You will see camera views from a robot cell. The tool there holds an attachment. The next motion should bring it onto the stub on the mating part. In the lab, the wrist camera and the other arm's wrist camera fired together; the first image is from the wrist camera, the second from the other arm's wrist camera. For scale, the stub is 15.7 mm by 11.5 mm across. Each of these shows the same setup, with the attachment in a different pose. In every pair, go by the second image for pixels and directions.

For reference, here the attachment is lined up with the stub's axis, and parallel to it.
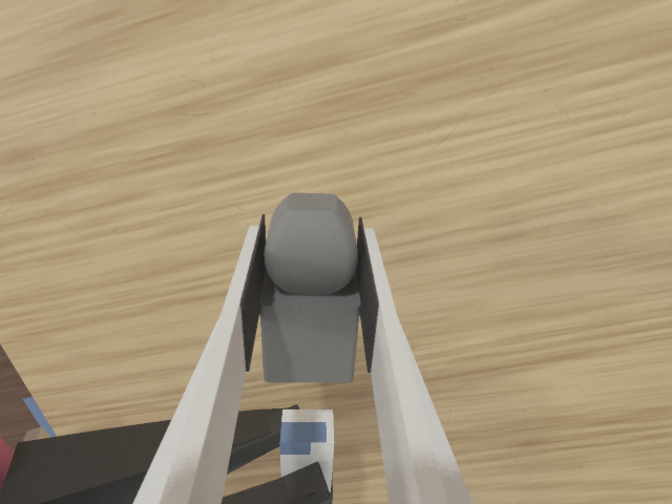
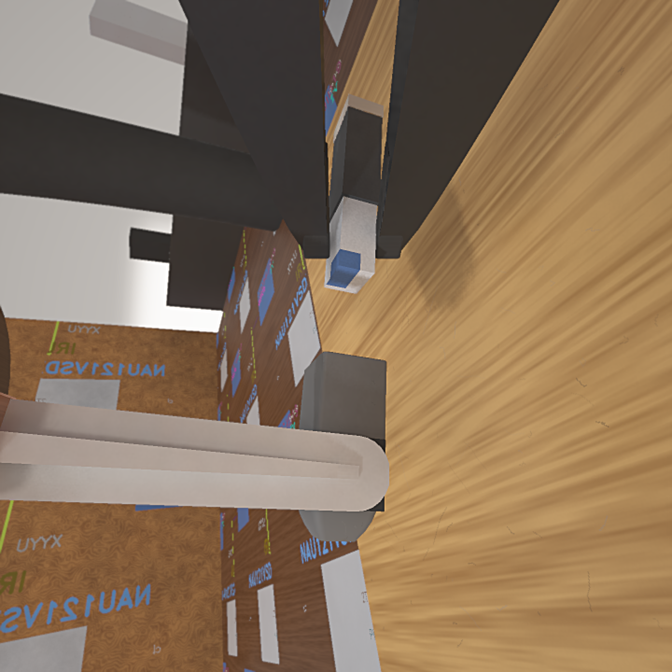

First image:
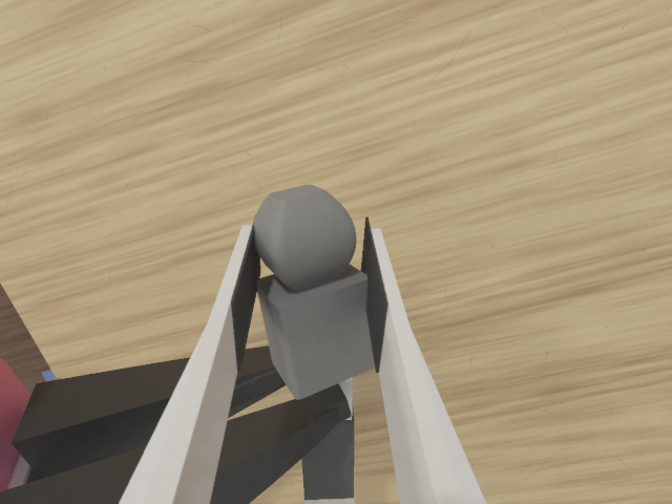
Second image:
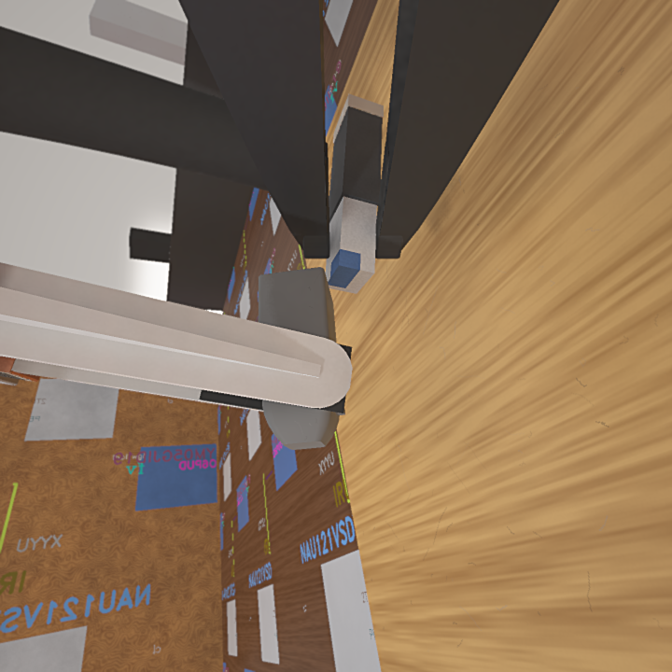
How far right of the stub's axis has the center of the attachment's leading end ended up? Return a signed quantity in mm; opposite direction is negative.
-15

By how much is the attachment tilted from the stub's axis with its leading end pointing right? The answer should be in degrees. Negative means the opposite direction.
-8

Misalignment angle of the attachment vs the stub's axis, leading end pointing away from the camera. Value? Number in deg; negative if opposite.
5

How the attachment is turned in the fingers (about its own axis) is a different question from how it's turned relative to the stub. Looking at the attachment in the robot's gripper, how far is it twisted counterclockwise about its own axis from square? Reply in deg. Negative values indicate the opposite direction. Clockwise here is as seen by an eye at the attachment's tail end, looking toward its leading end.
24

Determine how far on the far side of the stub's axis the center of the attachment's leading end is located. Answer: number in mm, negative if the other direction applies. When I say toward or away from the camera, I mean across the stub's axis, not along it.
-4

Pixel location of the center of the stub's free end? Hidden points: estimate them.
(348, 280)

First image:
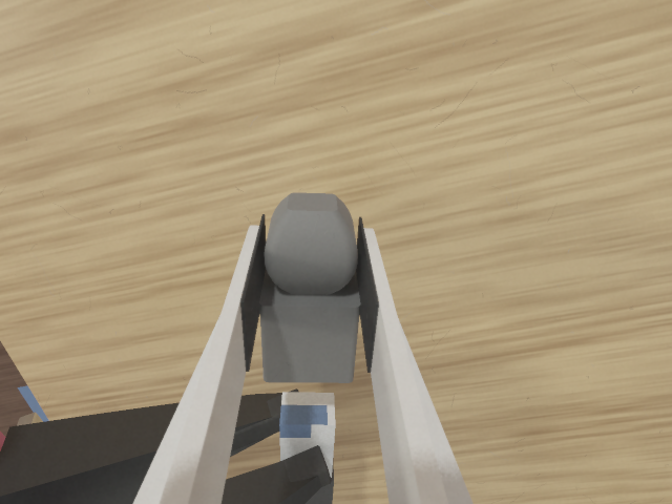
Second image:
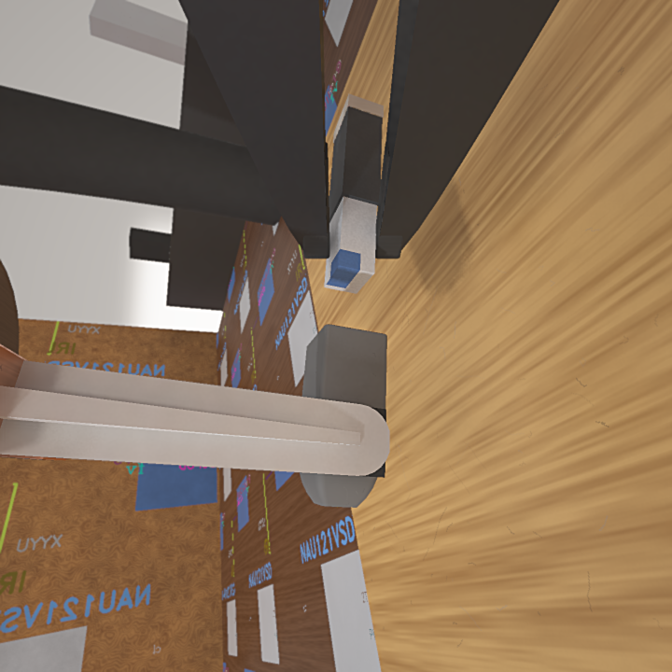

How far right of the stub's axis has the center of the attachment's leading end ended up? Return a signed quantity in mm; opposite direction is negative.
0

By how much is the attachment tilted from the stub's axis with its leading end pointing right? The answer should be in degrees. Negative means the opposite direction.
0

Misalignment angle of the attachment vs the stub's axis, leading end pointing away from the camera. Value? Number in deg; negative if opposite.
0

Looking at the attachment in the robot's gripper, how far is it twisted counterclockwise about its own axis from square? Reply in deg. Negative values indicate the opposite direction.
0

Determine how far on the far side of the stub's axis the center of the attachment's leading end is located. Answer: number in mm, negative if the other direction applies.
0

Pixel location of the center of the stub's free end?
(348, 280)

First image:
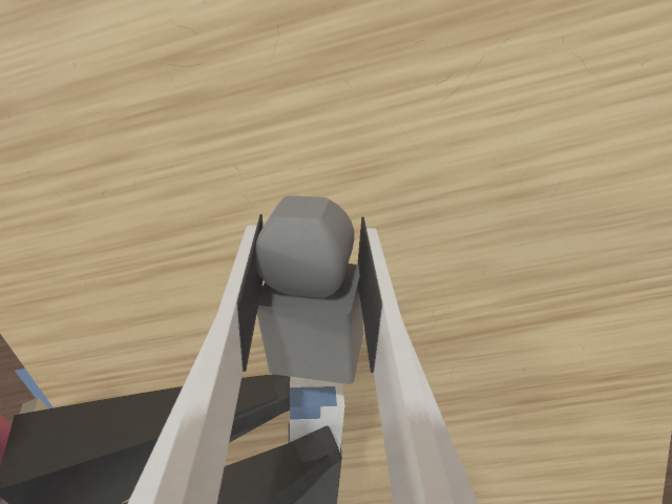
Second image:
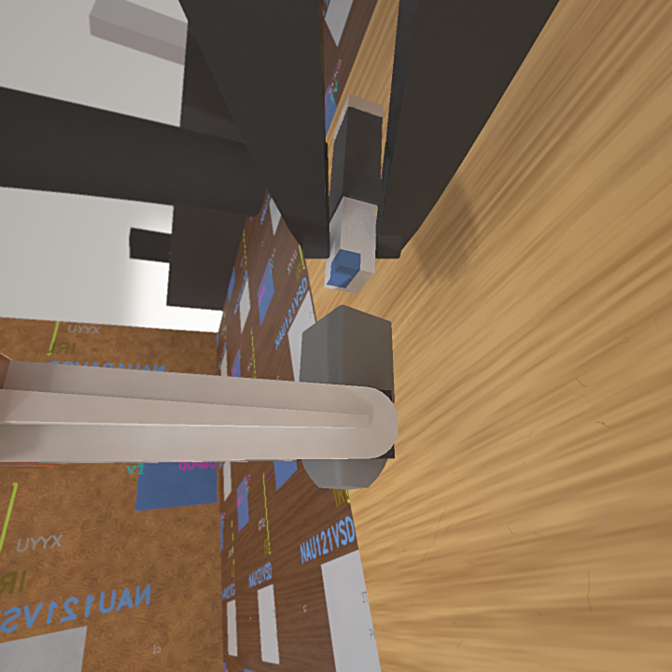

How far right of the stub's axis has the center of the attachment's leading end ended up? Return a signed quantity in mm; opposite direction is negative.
0

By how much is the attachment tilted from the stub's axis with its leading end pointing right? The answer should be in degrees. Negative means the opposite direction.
-2

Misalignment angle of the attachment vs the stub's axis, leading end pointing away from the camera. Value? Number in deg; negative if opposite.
6

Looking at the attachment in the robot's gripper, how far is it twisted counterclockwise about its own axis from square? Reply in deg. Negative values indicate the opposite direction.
-13

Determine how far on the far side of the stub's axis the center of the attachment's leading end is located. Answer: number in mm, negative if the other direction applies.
0

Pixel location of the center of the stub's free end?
(348, 280)
